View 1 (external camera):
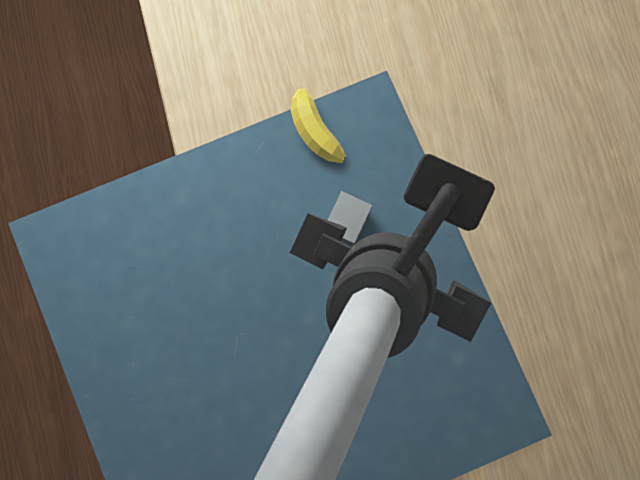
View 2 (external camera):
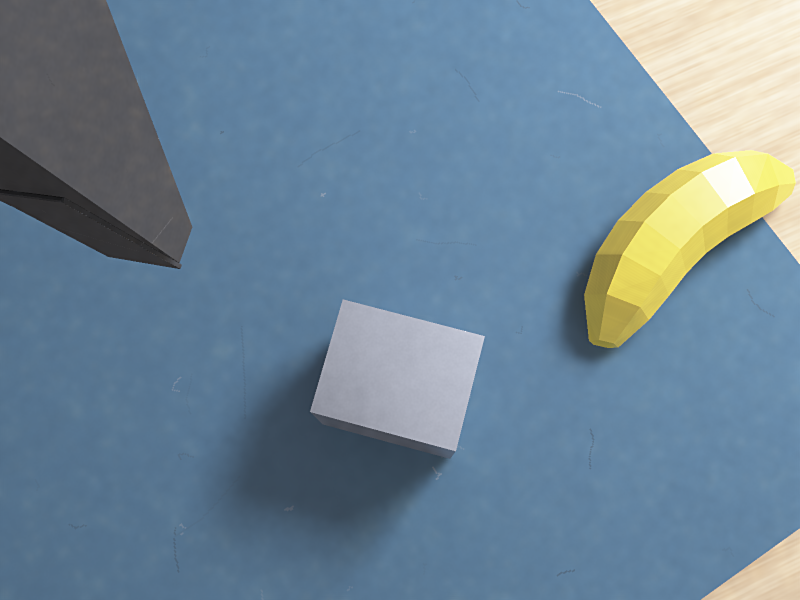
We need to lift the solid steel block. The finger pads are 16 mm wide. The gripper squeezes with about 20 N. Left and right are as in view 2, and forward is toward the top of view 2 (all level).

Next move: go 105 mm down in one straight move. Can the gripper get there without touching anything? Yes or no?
Yes
